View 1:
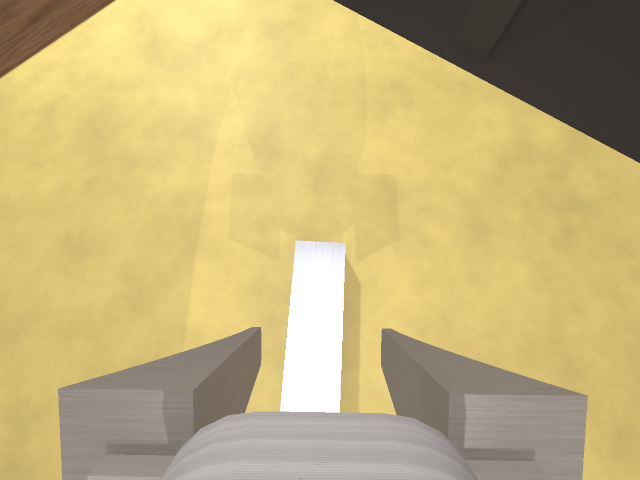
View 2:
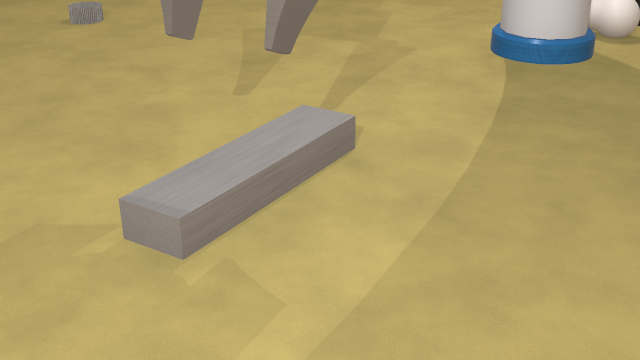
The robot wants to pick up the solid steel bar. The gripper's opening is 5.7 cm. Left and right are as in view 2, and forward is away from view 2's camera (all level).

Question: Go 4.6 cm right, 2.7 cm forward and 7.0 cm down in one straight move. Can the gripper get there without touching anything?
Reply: No
